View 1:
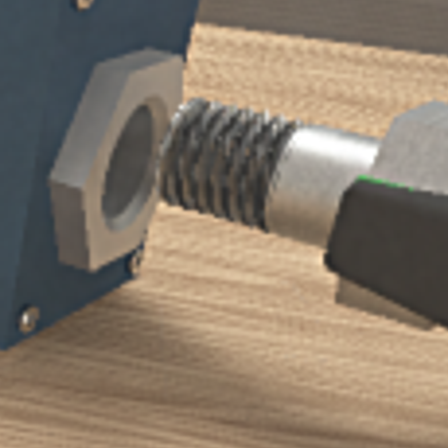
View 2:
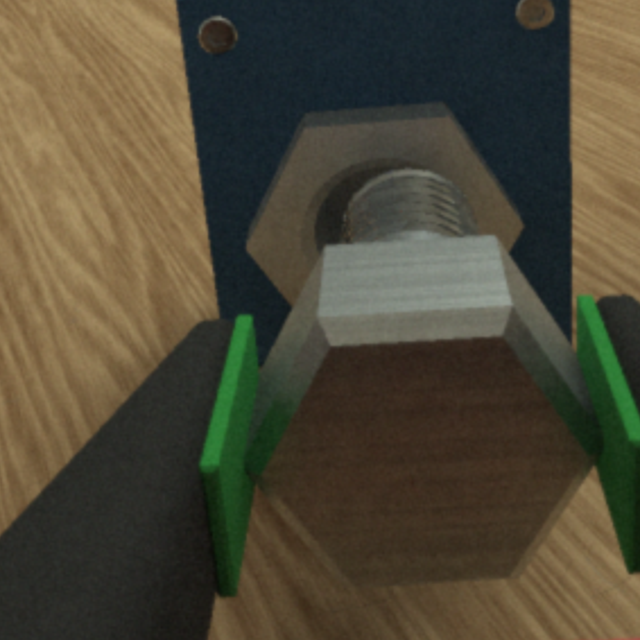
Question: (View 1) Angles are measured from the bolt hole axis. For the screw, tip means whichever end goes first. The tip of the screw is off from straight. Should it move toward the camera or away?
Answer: toward
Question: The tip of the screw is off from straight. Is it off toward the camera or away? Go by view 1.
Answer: away
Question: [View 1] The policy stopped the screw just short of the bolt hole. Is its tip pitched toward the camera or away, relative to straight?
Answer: Its tip is pitched away from the camera.
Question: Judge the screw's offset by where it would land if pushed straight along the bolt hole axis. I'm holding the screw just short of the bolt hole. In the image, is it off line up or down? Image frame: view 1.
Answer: up
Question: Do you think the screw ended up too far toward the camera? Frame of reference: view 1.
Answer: No
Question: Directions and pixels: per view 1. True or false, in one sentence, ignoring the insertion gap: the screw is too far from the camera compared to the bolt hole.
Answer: True, it is too far from the camera.
